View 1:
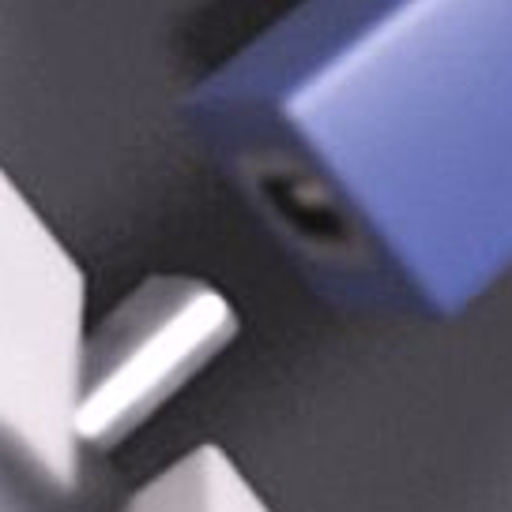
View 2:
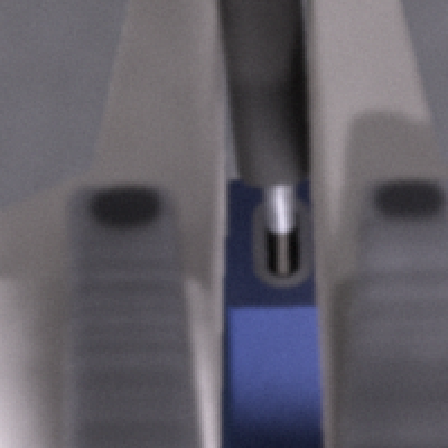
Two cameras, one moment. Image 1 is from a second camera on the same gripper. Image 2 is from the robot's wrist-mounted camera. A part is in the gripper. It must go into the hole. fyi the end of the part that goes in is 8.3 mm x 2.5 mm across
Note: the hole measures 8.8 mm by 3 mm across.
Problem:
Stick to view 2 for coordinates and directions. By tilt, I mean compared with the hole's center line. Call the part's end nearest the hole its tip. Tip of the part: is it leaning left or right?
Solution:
Right.

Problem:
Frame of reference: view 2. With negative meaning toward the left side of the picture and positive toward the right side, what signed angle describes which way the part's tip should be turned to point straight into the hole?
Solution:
-3°
